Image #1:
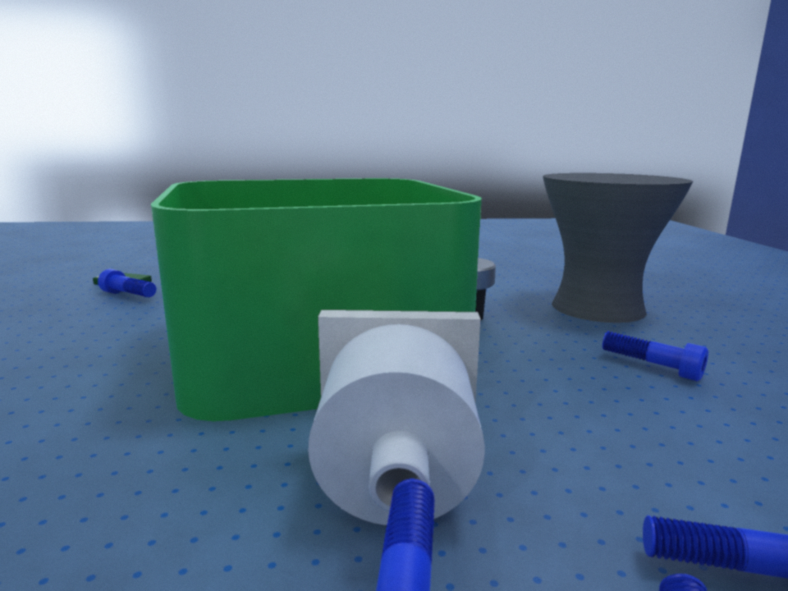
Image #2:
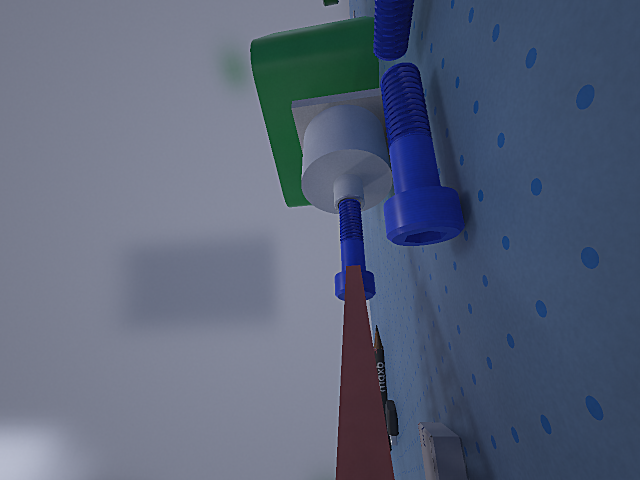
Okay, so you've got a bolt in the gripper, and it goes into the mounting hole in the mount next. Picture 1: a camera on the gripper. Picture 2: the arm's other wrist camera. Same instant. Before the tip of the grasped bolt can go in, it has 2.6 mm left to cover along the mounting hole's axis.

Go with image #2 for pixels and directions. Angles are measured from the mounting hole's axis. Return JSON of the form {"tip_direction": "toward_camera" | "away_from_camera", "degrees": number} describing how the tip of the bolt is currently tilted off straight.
{"tip_direction": "toward_camera", "degrees": 4.6}
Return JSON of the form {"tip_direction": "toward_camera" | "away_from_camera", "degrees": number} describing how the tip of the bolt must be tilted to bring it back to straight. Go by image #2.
{"tip_direction": "away_from_camera", "degrees": 4.6}
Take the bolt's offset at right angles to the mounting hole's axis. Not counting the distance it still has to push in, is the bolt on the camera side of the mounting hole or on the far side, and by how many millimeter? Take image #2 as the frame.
On the camera side, 3.3 mm.
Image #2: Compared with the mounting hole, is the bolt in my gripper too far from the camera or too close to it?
It's too close to the camera.
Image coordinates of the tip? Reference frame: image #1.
x=413, y=496
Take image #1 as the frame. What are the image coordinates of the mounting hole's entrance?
x=399, y=488
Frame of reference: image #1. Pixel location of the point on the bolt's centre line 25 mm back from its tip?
x=404, y=582
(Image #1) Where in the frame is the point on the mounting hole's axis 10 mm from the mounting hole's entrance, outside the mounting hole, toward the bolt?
x=398, y=517
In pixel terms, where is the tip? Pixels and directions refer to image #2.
x=349, y=204
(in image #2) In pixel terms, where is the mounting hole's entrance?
x=349, y=205
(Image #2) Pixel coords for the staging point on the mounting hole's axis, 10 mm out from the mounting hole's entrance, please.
x=350, y=222
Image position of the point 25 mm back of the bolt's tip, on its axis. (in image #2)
x=352, y=254
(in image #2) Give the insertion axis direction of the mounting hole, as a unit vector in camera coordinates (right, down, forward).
[0.01, -0.83, 0.56]
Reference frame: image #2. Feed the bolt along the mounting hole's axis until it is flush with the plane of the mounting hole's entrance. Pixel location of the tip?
x=349, y=200
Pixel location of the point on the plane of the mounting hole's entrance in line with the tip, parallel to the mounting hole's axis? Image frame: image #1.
x=413, y=489
